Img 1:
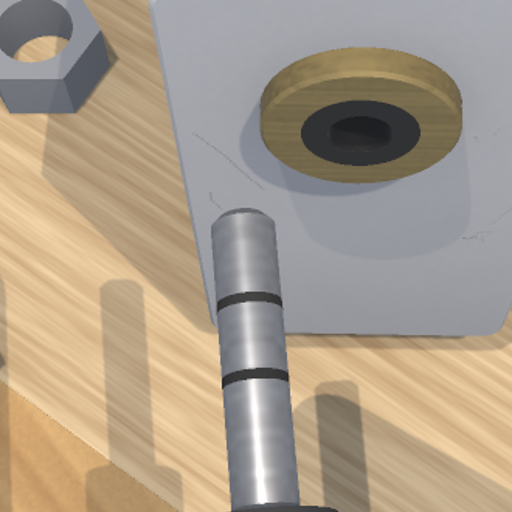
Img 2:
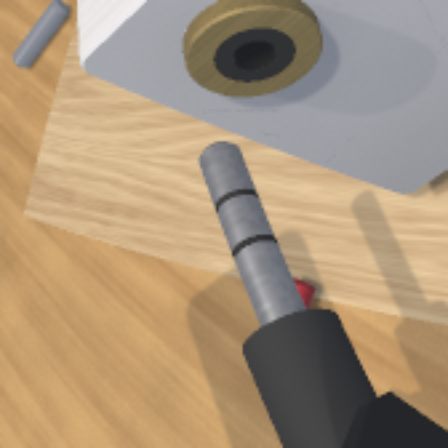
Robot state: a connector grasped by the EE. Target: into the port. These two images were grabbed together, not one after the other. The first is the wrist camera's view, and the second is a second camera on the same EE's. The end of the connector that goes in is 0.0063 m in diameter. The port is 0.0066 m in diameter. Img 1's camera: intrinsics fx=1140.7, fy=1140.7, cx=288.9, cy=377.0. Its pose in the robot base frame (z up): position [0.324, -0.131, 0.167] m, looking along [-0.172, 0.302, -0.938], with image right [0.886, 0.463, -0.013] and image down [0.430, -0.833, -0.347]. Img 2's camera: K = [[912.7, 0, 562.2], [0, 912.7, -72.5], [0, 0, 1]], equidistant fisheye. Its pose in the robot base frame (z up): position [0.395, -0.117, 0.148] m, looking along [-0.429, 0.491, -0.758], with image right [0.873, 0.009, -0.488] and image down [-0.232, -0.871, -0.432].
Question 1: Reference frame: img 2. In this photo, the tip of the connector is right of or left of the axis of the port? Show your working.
Tip at (217, 150), port at (254, 55)
Gap along the axis ≈ 9.1 mm
Pushed straight in, it lands at (208, 99)
Its miss has a component of 54.5 px left
Scale that way ≈ 6.76 px/mm
Offset = 54.5 / 6.76 = 8.1 mm
So: left
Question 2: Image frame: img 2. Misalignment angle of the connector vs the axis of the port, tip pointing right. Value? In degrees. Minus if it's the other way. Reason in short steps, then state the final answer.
Tip at (217, 150)
30 mm back along its center line: (291, 335)
If it were straight, that would be at (261, 345)
The difference has a component of 31.2 px right
At about 7.8 px/mm, that's 31.2 / 7.8 = 4.0 mm
Its rear end leans asin(4.0 / 30) = 8° that way, so its tip points left
So: -8
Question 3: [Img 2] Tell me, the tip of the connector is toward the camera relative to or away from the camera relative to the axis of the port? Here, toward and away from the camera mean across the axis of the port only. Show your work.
Img 2: tip at (217, 150), port at (254, 55)
Img 1: tip at (242, 217), port at (360, 134)
Let g be the gap along the axis, d the offset away from img 2's camera, and s the offset to the right in img 2
s ≈ -8.1 mm
In img 2 it looks 12.1 mm out along the axis: 0.79 g + 0.62 d + 0.02 s = 12.1
In img 1 it looks -11.6 mm across the axis (right is positive): -0.7 d + 0.72 s = -11.6
Solving: g = 9.1 mm, d = 8.2 mm
So: away
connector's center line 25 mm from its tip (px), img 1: (262, 465)
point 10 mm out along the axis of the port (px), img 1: (360, 223)
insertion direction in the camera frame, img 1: [0.03, -0.94, 0.35]
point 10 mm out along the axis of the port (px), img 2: (267, 112)
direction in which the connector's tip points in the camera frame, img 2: [-0.50, -0.64, 0.58]
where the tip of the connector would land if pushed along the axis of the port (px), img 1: (245, 137)
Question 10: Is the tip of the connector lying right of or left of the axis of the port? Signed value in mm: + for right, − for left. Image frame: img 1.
-11.6
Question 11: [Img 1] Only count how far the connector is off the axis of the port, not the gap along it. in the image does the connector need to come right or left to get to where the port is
right
